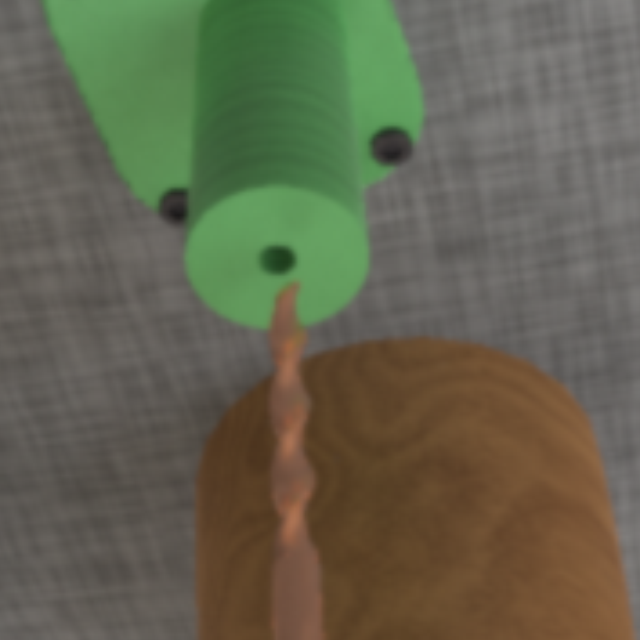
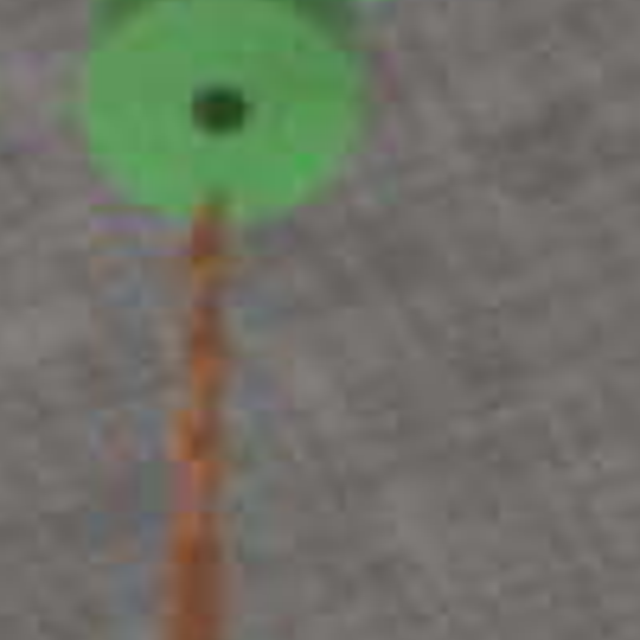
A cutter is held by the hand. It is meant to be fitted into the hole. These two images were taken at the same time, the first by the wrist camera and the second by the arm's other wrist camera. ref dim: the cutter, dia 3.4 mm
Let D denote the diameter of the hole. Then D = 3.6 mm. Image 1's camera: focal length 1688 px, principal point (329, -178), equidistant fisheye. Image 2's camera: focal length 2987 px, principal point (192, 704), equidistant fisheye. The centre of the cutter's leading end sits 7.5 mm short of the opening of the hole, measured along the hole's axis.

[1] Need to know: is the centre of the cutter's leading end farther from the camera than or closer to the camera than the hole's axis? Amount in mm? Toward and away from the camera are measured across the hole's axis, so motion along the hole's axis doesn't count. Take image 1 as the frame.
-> 2 mm closer
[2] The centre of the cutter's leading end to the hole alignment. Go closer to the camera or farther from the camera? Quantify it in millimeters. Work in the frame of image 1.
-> 2 mm farther
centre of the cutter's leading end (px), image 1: (287, 293)
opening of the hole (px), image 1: (277, 260)
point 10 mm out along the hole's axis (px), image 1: (279, 330)
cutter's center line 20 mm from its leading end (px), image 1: (292, 452)
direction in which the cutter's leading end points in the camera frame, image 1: [-0.04, -0.40, 0.92]
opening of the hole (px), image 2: (219, 110)
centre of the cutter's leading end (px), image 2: (214, 212)
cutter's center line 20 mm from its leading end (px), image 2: (204, 427)
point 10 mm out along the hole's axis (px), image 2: (215, 205)
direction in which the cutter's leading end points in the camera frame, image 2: [0.03, -0.71, 0.70]
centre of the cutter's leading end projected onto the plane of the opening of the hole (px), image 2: (218, 141)
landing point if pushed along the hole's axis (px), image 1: (285, 241)
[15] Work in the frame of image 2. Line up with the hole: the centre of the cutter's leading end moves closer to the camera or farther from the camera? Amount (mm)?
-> 2 mm closer
